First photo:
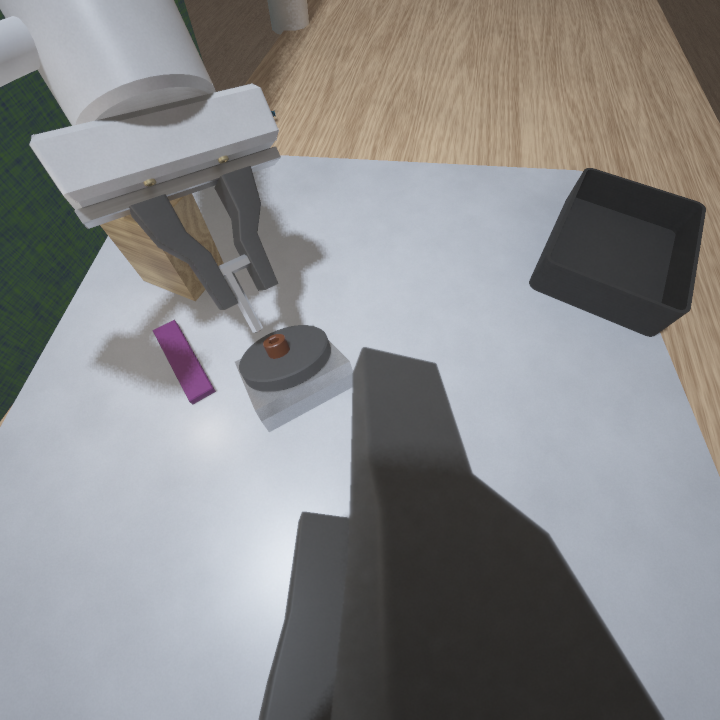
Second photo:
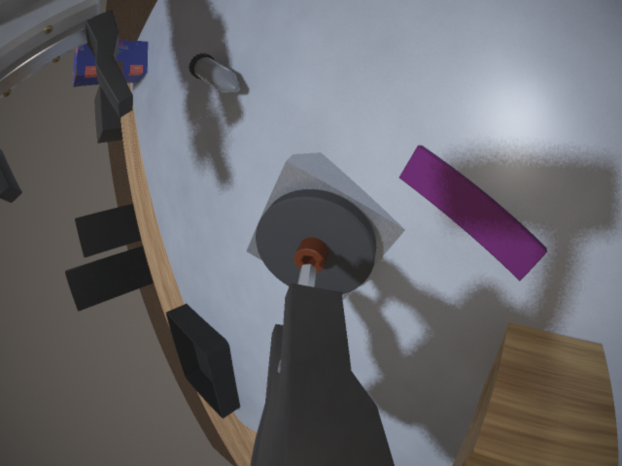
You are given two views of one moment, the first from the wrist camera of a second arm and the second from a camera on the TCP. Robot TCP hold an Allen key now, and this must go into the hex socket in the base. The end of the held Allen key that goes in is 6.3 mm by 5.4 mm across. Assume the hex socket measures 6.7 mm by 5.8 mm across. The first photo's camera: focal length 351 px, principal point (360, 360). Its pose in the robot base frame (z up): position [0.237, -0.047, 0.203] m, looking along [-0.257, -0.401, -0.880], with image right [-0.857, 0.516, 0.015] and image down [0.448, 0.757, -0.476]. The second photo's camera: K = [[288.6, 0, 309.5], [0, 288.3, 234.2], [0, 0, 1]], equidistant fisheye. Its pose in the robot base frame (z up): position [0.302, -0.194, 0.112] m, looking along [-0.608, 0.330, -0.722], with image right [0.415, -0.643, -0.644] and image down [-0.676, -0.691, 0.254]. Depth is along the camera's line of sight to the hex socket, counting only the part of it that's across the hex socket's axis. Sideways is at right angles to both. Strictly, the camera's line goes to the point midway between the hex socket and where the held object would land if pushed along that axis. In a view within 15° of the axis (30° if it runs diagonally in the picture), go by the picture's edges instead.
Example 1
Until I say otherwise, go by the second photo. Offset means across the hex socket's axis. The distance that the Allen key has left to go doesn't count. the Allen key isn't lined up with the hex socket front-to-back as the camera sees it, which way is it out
forward, toward the camera
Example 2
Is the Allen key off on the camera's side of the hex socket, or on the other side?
the camera's side
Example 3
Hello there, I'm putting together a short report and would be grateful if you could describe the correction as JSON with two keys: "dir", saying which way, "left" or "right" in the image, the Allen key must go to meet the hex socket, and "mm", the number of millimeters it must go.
{"dir": "left", "mm": 0.9}
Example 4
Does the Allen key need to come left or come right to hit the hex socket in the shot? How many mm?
Left, 0.9 mm
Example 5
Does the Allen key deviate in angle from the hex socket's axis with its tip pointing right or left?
left
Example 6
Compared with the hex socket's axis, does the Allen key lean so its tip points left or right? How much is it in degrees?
left, 10°
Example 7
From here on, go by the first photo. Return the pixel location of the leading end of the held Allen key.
(258, 330)
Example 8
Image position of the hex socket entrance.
(273, 340)
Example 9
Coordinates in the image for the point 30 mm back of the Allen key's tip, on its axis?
(231, 280)
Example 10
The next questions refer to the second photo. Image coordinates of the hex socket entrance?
(308, 262)
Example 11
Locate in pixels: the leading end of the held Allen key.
(308, 269)
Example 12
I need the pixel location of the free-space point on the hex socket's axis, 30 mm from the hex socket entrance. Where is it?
(285, 317)
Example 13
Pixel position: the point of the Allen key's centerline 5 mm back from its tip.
(306, 278)
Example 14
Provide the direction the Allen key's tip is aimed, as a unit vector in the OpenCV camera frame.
[0.10, -0.60, 0.79]
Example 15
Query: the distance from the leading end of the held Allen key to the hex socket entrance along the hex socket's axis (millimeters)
9.6 mm
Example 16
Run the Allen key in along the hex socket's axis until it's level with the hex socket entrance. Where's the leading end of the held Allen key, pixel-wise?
(314, 253)
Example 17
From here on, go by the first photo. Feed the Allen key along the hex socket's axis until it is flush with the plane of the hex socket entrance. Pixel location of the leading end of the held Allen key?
(264, 344)
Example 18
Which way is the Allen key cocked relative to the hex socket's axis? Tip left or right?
right
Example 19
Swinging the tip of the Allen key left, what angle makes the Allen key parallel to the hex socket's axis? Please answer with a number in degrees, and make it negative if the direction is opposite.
2
